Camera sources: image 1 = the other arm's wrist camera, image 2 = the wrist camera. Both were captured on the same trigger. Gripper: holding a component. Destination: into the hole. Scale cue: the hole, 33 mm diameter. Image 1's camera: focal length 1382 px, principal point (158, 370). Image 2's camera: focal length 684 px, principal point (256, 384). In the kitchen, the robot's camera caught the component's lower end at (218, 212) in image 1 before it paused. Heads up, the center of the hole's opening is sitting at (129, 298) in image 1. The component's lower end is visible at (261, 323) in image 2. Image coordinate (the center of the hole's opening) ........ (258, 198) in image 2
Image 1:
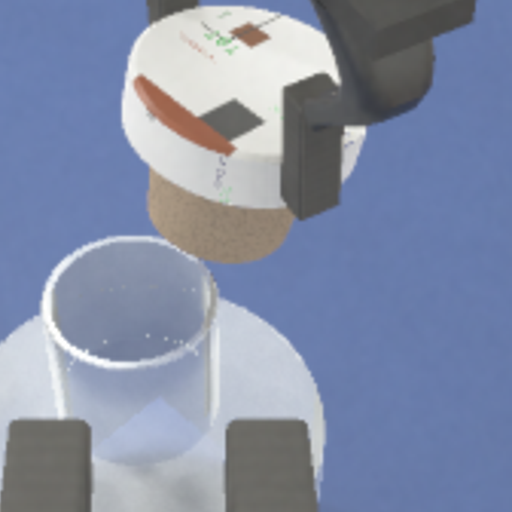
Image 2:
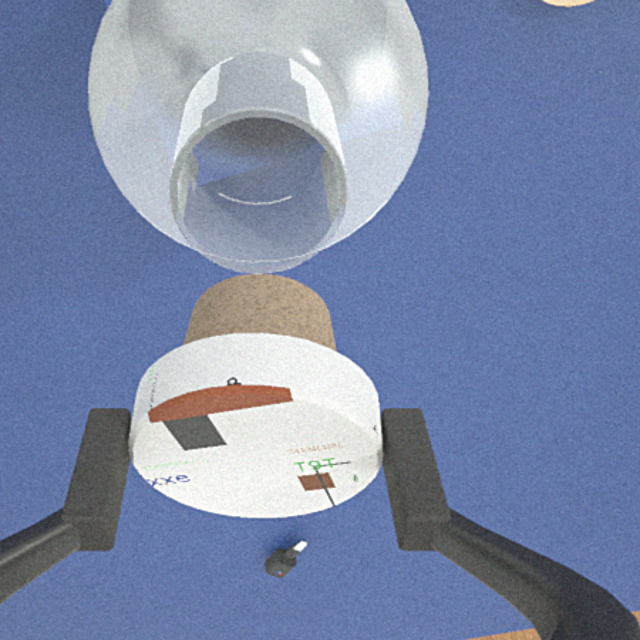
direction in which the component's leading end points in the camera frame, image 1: [-0.15, 0.65, 0.74]
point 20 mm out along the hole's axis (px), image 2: (258, 249)
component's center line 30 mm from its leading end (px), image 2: (255, 447)
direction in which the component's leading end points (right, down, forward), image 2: [0.04, -0.80, 0.60]
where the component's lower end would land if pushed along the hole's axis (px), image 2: (260, 285)
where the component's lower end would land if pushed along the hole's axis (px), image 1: (219, 260)
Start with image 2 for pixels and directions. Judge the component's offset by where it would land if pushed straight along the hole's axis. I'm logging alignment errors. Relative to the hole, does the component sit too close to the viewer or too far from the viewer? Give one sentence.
It sits too far from the viewer.
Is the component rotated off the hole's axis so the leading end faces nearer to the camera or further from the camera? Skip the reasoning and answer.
nearer
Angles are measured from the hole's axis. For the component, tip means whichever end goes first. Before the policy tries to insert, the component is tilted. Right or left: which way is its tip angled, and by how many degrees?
Right, 2 degrees
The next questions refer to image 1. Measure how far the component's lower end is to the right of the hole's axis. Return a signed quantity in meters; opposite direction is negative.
0.019
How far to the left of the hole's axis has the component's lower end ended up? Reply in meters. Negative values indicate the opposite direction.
-0.019
